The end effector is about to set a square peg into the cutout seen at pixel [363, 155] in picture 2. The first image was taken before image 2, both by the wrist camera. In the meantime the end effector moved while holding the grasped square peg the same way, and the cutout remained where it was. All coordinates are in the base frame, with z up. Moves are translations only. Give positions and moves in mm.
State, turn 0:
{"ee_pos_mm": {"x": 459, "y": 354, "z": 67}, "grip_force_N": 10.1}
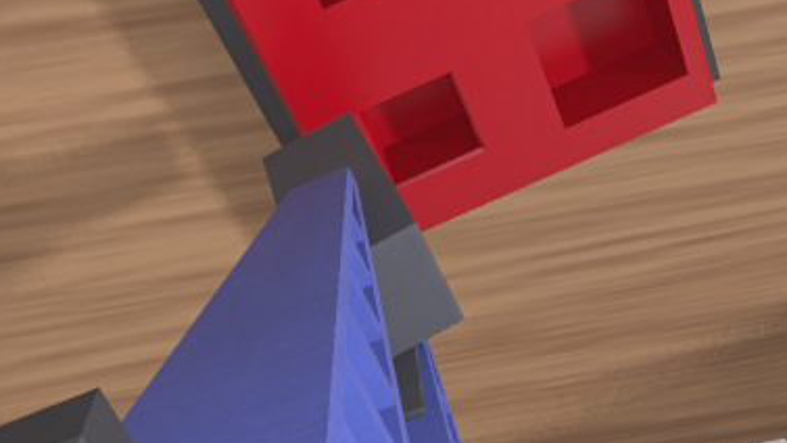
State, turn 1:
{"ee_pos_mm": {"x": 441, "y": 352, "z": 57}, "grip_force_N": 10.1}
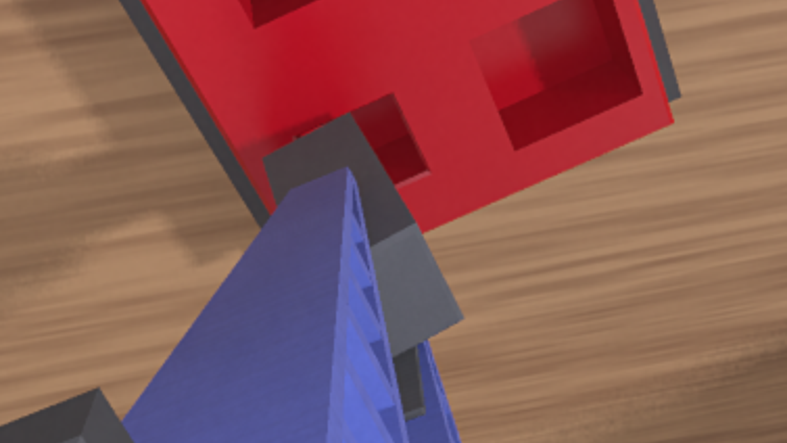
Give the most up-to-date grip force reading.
10.1 N
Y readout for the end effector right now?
352
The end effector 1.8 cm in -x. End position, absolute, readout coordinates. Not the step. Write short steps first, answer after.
Now at {"x": 441, "y": 352, "z": 57}
Move by {"x": -18, "y": 0, "z": 0}
x: 441 - 18 = 423
y: 352 + 0 = 352
z: 57 + 0 = 57
Answer: {"x": 423, "y": 352, "z": 57}
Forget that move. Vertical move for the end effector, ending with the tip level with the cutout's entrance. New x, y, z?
{"x": 441, "y": 352, "z": 50}
